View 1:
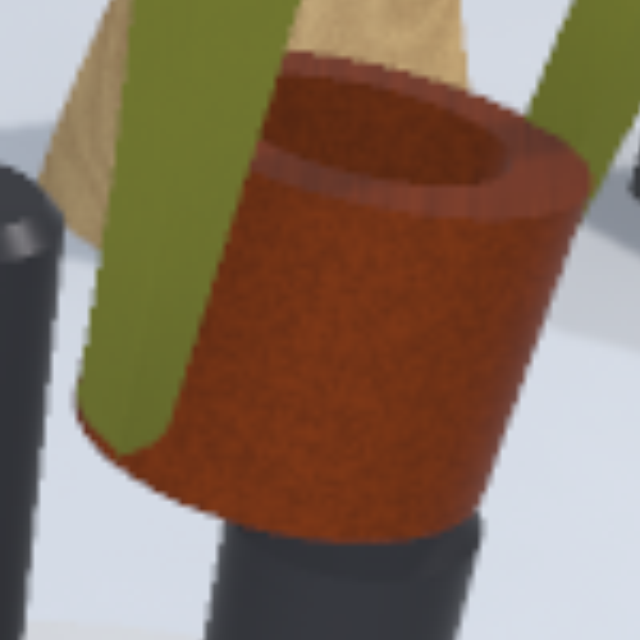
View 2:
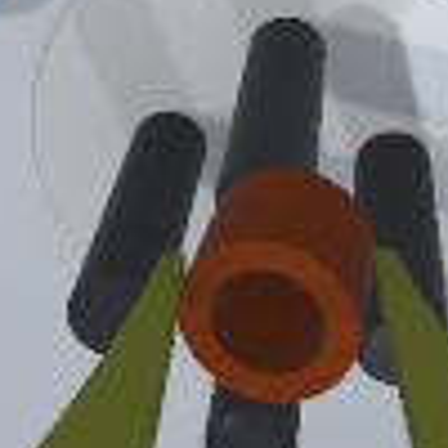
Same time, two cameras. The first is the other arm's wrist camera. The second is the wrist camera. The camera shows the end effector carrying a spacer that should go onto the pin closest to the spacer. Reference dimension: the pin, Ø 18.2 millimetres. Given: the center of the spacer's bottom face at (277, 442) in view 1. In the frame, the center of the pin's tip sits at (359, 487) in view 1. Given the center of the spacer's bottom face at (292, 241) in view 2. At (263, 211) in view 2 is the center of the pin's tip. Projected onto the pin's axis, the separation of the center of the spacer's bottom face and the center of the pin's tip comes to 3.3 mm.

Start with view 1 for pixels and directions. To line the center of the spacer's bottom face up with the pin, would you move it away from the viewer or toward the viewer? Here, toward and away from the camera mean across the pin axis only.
Away

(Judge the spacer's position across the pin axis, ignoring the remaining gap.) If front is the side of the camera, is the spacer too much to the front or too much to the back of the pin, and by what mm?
Too much to the front, 1.5 mm.

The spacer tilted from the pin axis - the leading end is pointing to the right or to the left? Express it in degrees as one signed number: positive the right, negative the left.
-5.2

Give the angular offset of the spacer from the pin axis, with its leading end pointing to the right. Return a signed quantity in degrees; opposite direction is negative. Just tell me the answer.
-5.2

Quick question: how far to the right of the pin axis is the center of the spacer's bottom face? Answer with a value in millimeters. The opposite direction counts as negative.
-6.2

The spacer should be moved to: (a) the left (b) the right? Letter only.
b

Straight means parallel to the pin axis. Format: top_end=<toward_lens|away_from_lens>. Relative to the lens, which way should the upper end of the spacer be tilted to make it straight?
top_end=toward_lens

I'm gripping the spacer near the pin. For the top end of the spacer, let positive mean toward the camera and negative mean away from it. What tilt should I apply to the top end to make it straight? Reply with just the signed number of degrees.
5.0
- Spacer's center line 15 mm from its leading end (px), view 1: (338, 228)
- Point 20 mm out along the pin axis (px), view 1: (418, 209)
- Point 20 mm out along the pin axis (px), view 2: (252, 285)
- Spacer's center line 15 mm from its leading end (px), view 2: (275, 296)
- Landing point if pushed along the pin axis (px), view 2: (293, 229)
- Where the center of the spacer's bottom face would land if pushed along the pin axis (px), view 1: (270, 484)
